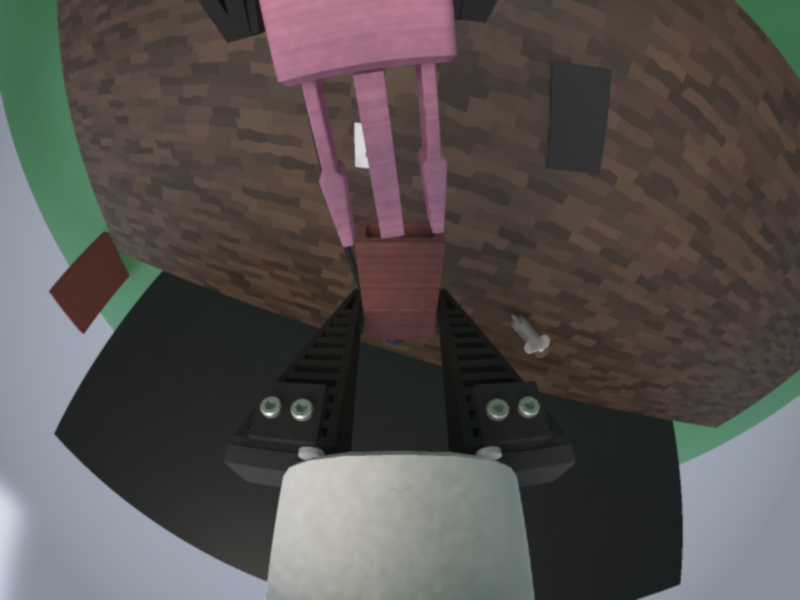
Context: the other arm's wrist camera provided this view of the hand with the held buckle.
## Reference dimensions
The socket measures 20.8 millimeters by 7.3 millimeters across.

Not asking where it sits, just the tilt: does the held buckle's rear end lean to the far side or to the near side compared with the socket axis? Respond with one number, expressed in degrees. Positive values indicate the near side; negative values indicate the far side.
0

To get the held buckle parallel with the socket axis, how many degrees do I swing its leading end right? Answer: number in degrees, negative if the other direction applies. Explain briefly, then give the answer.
Leading end at (391, 229)
30 mm back along its center line: (365, 52)
If it were straight, that would be at (389, 50)
The difference has a component of 24.2 px left
At about 7.57 px/mm, that's 24.2 / 7.57 = 3.2 mm
Its rear end leans asin(3.2 / 30) = 6° that way, so its leading end points right
So: -6

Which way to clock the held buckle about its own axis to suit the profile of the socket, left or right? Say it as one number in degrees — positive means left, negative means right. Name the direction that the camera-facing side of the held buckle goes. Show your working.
Across its leading end, its midline runs from (343, 237) to (440, 222)
Matched to the socket, that would run from (343, 234) to (441, 225)
So it's rolled about 6° right
So: 6

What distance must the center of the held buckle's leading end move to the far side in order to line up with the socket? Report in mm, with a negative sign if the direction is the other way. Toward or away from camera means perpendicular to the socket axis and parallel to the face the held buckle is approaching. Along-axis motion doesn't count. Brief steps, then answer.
Leading end at (391, 229), socket at (400, 230)
Gap along the axis ≈ 22.7 mm
Pushed straight in, it lands at (393, 313)
Its miss has a component of 81.1 px to the near side
Scale that way ≈ 2.5 px/mm
Offset = 81.1 / 2.5 = 32.4 mm
So: 32.4

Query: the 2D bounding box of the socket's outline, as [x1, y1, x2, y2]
[364, 224, 435, 237]

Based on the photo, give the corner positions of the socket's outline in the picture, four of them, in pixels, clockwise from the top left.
(366, 224), (433, 224), (435, 237), (364, 237)

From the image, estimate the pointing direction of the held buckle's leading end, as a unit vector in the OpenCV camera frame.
[0.11, 0.67, 0.73]

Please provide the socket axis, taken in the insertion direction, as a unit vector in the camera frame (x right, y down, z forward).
[0.00, 0.68, 0.74]
